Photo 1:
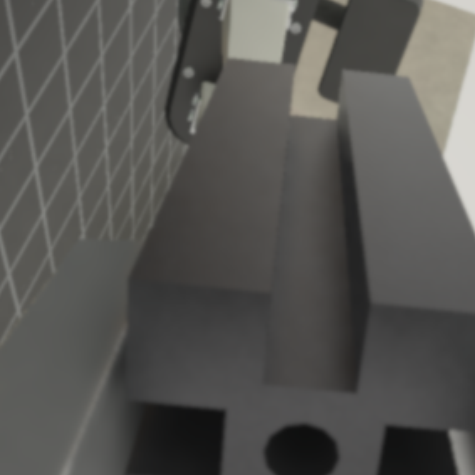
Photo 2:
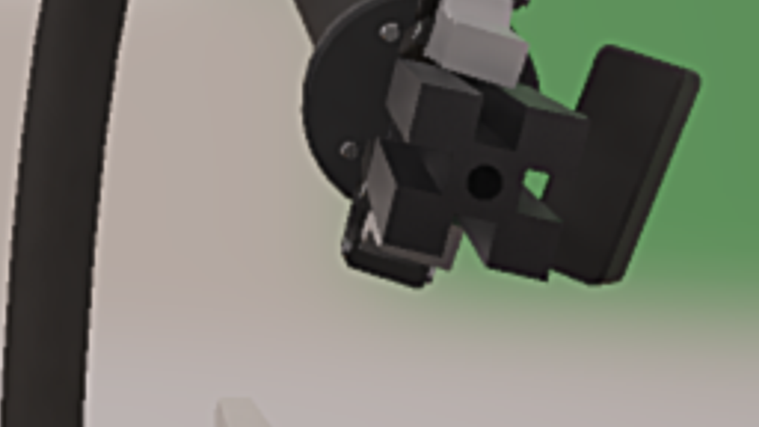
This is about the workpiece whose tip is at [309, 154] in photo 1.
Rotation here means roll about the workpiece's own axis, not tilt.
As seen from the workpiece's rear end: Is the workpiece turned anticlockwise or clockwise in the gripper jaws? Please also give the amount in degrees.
Clockwise, 4.6°

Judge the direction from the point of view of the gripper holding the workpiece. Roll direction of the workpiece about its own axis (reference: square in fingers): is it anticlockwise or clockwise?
Clockwise
